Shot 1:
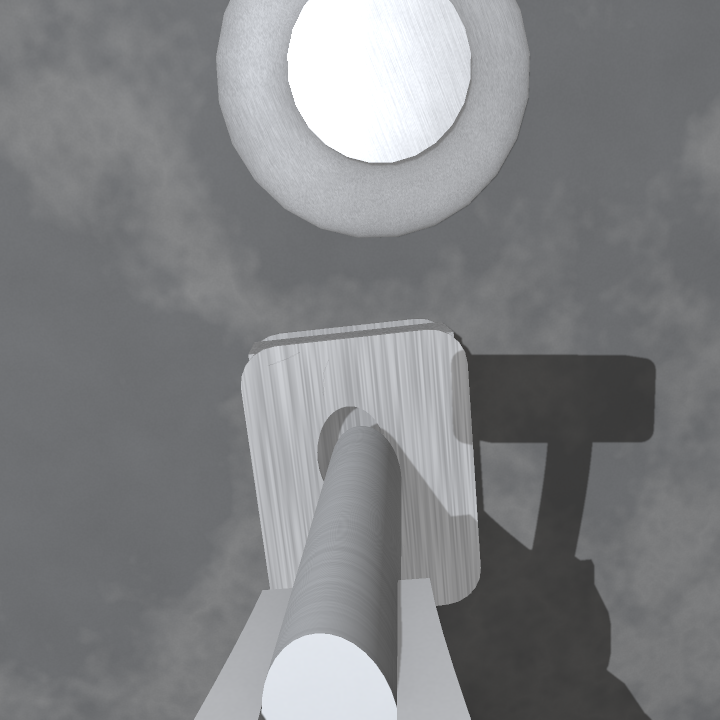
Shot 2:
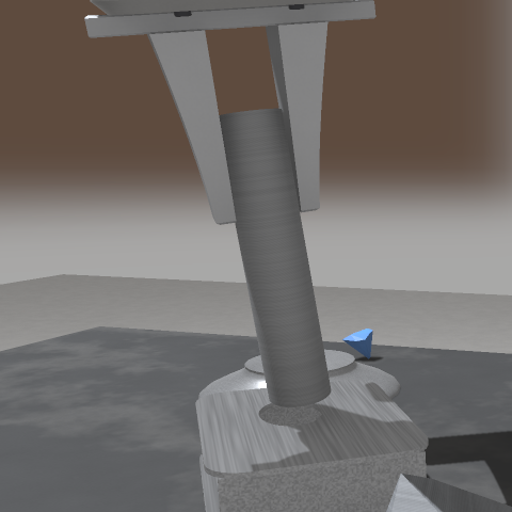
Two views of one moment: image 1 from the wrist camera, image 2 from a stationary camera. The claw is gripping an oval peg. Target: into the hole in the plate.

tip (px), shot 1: (365,476)
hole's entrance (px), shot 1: (352,456)
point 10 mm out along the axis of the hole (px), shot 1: (354,468)
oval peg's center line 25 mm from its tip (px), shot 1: (360,512)
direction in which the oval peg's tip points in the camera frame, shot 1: [0.07, -0.22, 0.97]
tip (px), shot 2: (300,393)
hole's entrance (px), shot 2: (290,412)
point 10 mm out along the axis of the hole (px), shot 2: (289,386)
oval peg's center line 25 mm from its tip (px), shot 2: (288,329)
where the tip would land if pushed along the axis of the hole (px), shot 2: (300,414)
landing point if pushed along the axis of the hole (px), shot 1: (363,467)
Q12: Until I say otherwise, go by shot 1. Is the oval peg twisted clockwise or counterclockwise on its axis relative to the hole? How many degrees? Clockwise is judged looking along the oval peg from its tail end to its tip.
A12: 1 degree counterclockwise
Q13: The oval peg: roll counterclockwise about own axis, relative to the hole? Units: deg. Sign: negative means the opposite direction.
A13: 1
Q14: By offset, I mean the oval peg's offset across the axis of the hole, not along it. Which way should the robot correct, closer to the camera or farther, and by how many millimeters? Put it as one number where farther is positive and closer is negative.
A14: -4.3 mm
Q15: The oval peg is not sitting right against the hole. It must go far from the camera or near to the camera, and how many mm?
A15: Near to the camera, by 4.3 mm.
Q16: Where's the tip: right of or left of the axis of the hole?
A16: right
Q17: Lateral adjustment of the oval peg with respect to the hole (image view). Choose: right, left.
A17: Left
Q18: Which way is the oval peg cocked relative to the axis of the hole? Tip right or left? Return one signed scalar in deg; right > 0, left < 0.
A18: 7
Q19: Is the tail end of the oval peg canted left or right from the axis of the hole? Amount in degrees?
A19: 7 degrees left
